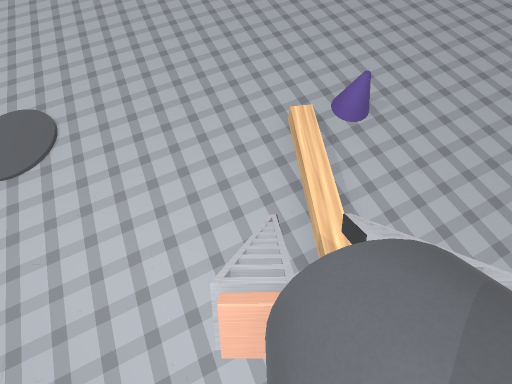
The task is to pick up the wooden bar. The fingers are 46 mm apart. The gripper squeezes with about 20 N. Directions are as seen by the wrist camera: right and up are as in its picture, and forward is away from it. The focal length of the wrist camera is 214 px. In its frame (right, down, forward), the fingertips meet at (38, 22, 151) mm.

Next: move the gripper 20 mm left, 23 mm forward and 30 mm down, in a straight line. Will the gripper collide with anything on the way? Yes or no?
No
